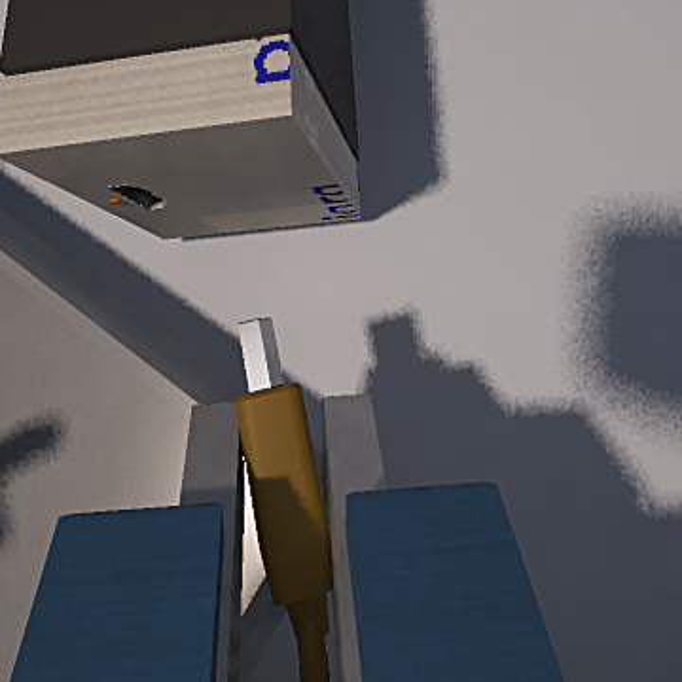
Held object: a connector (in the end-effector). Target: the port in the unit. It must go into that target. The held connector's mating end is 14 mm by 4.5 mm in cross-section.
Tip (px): [256, 323]
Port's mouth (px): [142, 197]
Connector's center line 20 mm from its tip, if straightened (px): [258, 480]
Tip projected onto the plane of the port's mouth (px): [254, 158]
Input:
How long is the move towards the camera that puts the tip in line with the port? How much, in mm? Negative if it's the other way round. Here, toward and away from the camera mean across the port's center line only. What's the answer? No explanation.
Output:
-21.1
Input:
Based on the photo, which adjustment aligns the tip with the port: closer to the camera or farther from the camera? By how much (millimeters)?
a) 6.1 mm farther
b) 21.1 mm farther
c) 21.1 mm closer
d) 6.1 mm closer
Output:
b
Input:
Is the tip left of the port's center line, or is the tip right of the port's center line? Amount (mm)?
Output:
18.0 mm right
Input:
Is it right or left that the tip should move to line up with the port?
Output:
Left
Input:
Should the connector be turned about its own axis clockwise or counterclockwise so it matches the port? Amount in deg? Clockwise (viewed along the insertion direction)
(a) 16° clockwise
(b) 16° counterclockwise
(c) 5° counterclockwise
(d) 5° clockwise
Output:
b
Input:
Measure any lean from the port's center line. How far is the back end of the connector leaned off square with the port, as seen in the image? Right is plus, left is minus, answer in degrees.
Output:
10°
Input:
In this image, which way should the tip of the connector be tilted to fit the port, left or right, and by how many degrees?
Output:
Right, 10 degrees
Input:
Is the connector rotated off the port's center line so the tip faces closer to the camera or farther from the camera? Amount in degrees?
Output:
0°
